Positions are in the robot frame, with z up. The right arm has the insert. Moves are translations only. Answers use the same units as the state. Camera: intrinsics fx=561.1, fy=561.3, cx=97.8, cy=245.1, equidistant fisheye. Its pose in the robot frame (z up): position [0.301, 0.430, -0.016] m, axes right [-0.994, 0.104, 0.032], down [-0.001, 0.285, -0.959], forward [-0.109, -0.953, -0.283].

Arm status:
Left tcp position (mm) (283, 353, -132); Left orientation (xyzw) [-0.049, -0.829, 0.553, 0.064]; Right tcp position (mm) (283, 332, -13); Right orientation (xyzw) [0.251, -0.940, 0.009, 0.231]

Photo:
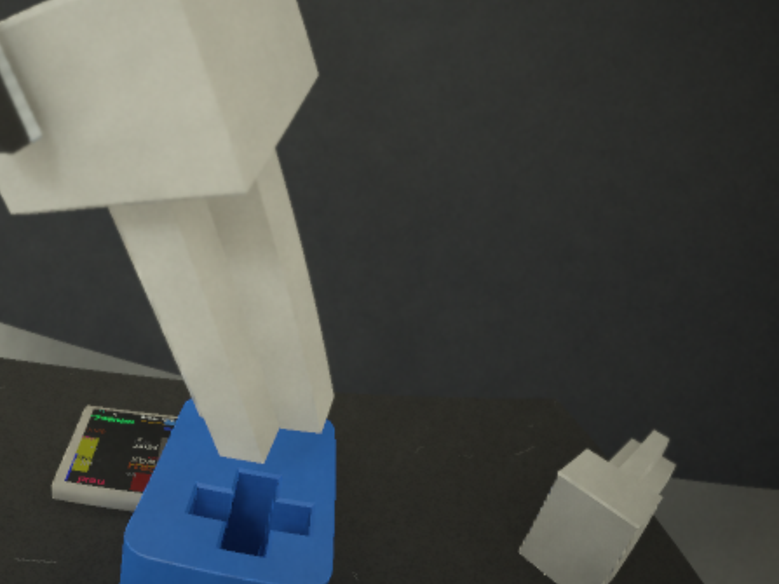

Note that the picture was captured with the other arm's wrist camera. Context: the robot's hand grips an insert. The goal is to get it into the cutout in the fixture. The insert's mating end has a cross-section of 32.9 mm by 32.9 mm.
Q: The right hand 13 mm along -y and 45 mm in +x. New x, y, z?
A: (328, 319, -13)
